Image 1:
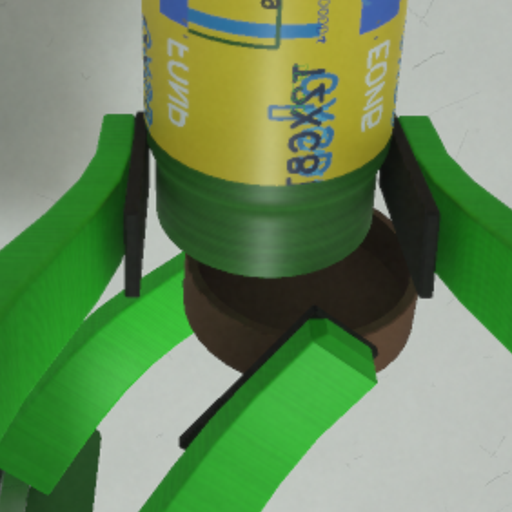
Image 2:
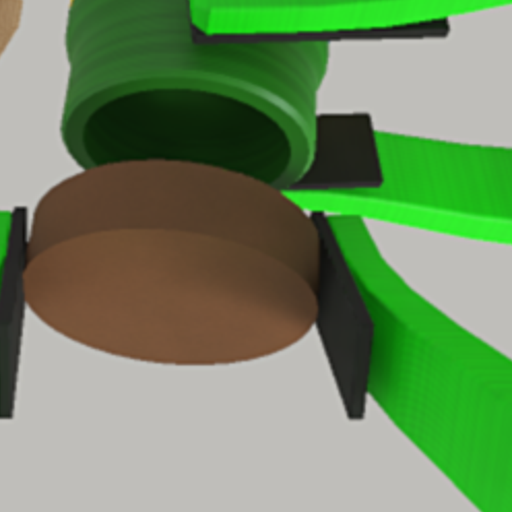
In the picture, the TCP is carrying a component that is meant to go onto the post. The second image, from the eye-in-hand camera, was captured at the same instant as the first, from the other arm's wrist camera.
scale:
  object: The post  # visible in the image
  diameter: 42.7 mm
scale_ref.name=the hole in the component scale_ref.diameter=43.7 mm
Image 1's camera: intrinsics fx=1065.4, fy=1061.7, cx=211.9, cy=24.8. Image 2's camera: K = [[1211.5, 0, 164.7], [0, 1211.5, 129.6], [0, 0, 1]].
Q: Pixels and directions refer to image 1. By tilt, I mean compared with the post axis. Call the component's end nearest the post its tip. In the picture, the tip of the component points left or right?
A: right
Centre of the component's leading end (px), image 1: x=302, y=255
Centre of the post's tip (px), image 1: x=263, y=206
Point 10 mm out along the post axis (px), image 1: x=261, y=245
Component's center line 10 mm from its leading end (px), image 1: x=298, y=292
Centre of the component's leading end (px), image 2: x=175, y=238
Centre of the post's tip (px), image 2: x=186, y=148
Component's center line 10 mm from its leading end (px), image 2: x=169, y=291
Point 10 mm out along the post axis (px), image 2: x=180, y=200
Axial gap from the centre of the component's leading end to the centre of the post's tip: 13 mm
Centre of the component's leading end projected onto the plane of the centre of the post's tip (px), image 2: x=181, y=173
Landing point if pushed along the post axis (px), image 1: x=306, y=206
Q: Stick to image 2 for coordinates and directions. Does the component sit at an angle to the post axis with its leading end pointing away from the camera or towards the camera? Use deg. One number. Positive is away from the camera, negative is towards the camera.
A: 2.0
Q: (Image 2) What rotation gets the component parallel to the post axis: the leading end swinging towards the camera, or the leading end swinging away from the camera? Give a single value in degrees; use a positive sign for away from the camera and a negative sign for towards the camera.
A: -2.0
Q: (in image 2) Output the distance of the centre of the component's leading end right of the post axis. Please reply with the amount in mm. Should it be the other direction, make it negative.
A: 0
